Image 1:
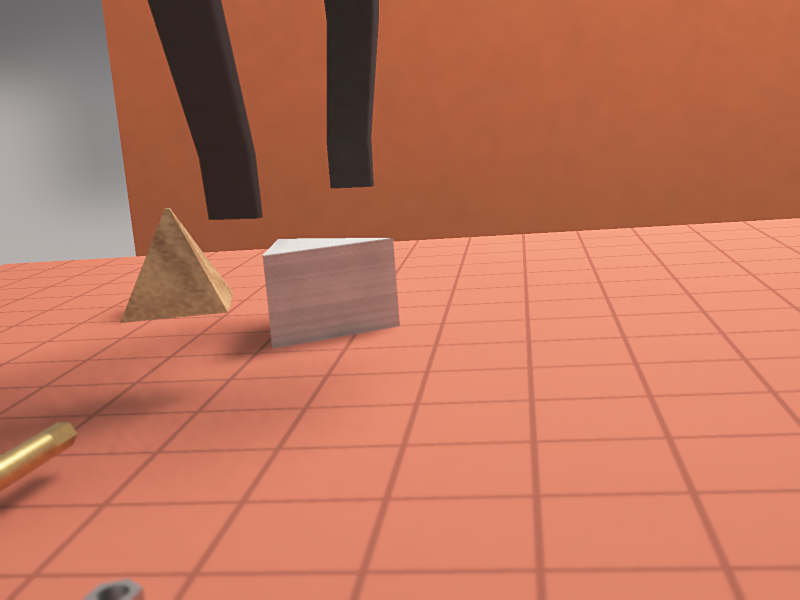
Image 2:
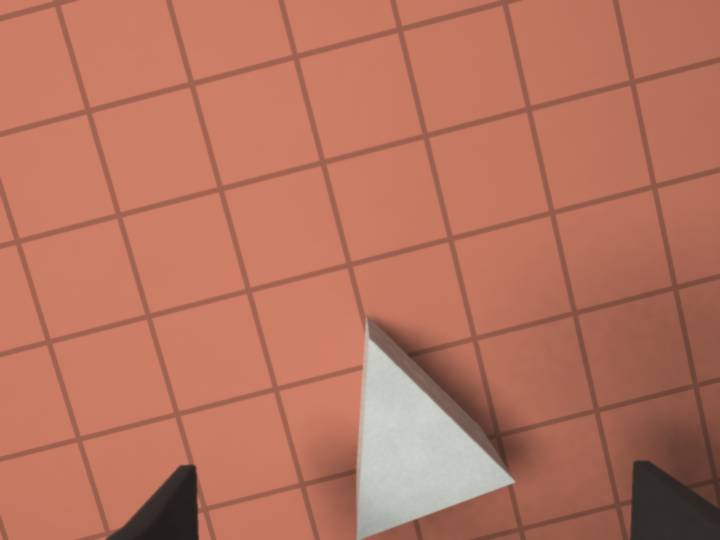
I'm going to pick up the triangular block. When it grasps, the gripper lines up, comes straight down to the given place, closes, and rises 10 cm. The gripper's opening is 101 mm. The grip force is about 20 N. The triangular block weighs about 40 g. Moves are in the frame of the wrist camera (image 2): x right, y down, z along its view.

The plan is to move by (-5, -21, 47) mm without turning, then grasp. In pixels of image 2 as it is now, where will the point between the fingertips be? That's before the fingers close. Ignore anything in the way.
(382, 373)

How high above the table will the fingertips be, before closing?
7 mm

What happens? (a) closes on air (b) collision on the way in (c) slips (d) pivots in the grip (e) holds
e
